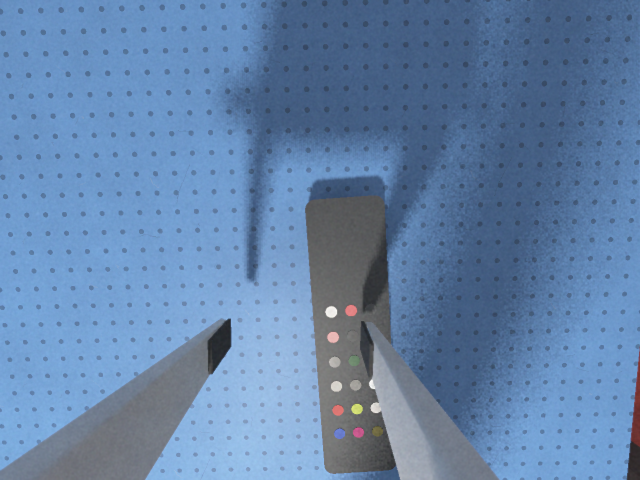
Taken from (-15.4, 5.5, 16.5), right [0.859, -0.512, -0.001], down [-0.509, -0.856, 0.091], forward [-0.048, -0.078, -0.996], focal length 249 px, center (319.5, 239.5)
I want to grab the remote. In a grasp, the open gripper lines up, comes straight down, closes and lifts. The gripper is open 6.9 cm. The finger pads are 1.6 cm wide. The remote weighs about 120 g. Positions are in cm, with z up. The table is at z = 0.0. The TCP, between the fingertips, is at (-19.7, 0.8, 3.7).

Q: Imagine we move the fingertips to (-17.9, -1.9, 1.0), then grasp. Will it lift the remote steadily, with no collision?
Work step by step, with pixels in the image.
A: Open fingertips: (292, 334) and (398, 336)
Their height above the table: 1.0 cm
Way in: clear.
The fingers overlap it by 0.9 cm from their tips.
Width at the pads: 4.7 cm
Once gripped, the pads press on it about 5° from head-on.
Weight: about 120 g
Center of mass: (351, 334), 0.1 cm horizontally from the middle of where it's gripped
The pads can hold that.
Answer: Yes.

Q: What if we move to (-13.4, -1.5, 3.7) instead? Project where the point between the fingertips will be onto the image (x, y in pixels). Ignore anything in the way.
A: (420, 311)

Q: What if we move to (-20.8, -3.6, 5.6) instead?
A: (321, 441)

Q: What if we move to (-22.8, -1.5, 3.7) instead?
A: (270, 397)

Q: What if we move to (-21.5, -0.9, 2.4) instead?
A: (287, 362)

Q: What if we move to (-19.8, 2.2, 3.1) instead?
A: (282, 309)

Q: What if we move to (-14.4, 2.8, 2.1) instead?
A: (359, 249)

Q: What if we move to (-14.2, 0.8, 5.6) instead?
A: (396, 293)

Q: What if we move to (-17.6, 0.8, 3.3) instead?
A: (330, 311)
